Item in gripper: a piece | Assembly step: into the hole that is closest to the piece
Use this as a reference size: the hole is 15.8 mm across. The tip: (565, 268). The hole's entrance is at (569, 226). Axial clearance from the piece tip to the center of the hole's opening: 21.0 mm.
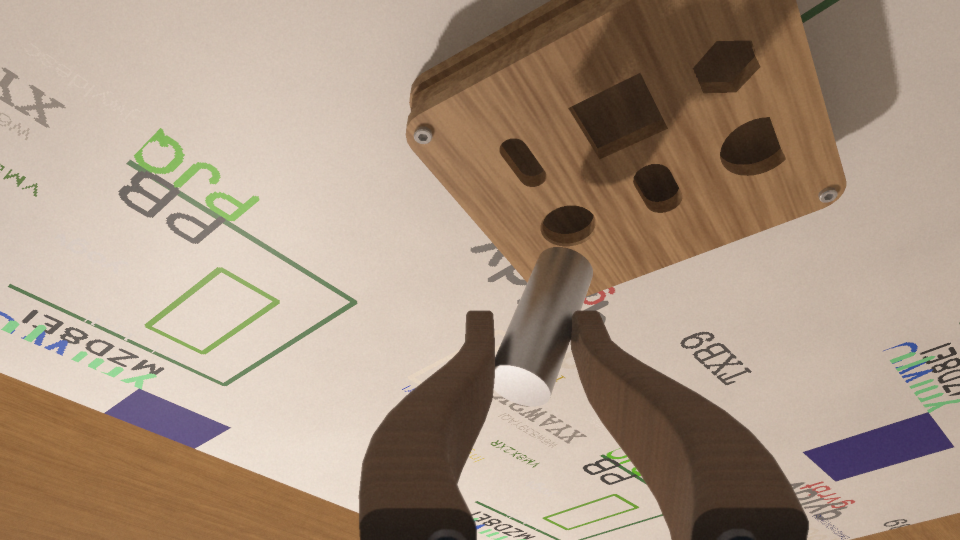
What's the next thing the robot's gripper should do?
Tilt the piece's rear end 20 deg to the right and 4 deg away from the viewer, pivoting on its tip. Move the piece 2.6 mm to the right and 5.5 mm away from the viewer. Then guide it straight in.
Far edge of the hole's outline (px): (571, 244)
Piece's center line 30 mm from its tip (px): (531, 354)
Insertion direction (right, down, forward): [-0.01, -0.75, 0.67]
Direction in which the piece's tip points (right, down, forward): [0.35, -0.70, 0.63]
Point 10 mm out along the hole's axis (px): (572, 251)
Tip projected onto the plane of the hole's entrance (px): (558, 214)
